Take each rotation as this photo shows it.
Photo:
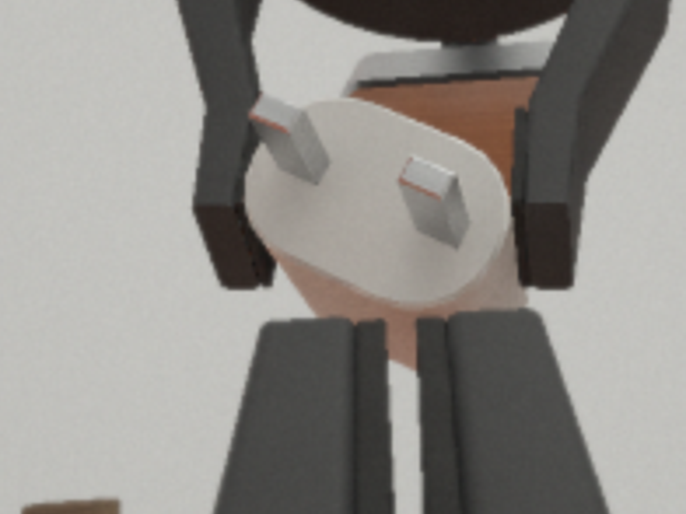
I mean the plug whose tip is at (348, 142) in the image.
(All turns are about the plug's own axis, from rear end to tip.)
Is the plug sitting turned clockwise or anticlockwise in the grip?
Clockwise

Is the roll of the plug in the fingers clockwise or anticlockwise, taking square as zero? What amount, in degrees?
Clockwise, 25°
